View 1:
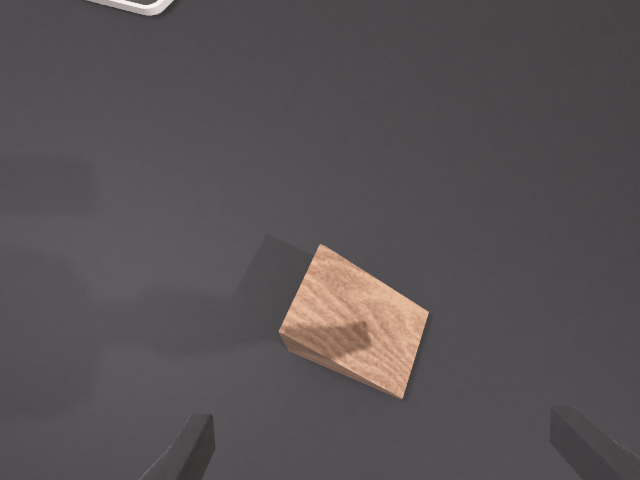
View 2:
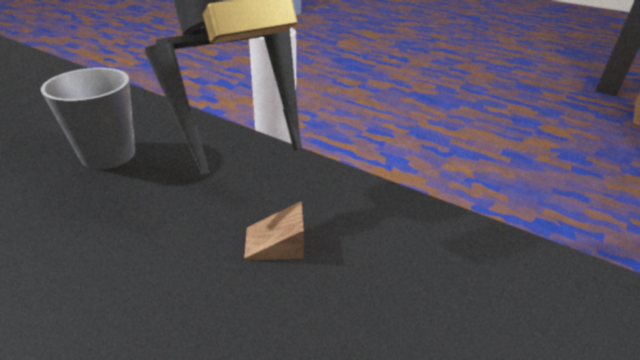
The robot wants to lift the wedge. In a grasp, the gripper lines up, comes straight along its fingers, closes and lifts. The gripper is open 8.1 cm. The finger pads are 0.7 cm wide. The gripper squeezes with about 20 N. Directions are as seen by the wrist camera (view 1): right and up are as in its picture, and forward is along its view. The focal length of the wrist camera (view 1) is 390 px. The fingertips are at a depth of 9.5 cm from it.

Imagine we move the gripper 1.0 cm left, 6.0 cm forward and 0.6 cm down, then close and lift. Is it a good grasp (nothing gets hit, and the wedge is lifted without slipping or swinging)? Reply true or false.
false
